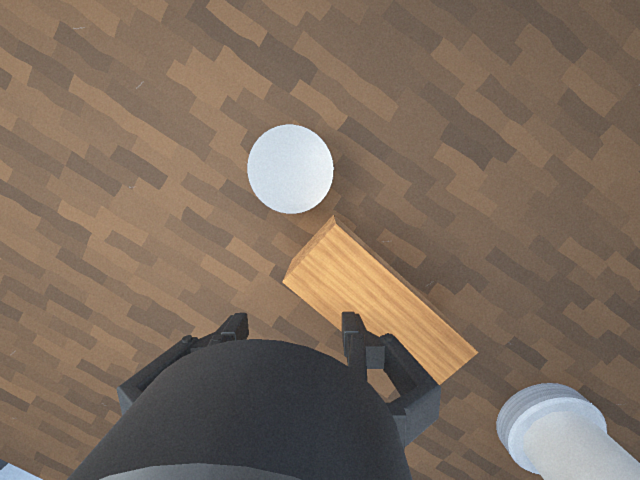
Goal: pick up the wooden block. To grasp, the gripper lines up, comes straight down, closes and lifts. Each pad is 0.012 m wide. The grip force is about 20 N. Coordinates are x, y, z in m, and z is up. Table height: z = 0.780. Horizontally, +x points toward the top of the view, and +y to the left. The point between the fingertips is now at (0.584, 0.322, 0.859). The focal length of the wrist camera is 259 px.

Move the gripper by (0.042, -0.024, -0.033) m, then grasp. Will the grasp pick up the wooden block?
No.

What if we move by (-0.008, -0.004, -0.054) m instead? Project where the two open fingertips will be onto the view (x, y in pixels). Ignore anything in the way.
(273, 298) and (342, 297)

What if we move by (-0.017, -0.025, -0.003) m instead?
(291, 346) and (381, 345)

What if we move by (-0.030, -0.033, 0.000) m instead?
(303, 368) and (393, 367)

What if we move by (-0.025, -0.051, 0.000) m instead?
(332, 361) and (424, 360)

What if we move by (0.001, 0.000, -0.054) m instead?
(267, 287) and (337, 286)

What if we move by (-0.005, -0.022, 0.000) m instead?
(285, 331) and (379, 330)

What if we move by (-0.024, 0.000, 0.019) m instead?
(240, 382) and (343, 381)

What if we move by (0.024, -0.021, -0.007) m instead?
(284, 281) and (377, 280)
